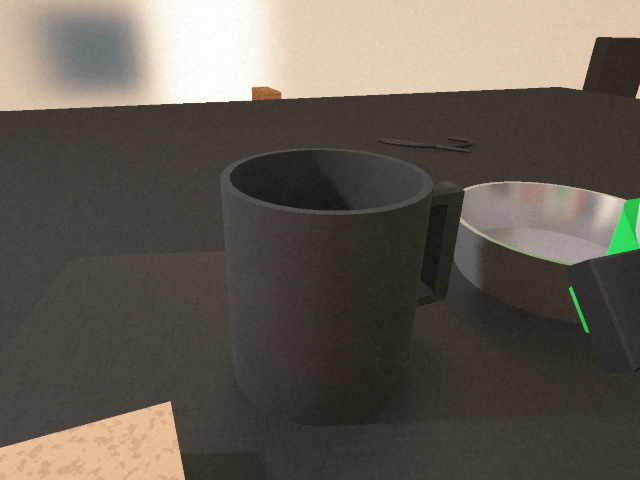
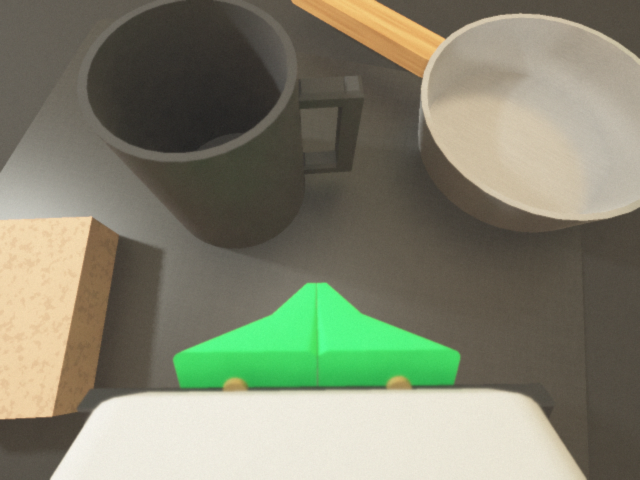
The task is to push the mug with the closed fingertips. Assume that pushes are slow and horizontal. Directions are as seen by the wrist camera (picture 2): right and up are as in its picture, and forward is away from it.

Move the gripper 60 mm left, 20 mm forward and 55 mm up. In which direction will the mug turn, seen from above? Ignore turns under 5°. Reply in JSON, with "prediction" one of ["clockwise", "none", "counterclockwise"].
{"prediction": "clockwise"}

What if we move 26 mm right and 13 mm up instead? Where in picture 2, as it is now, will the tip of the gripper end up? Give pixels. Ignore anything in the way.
(388, 261)

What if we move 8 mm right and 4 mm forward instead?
(338, 296)
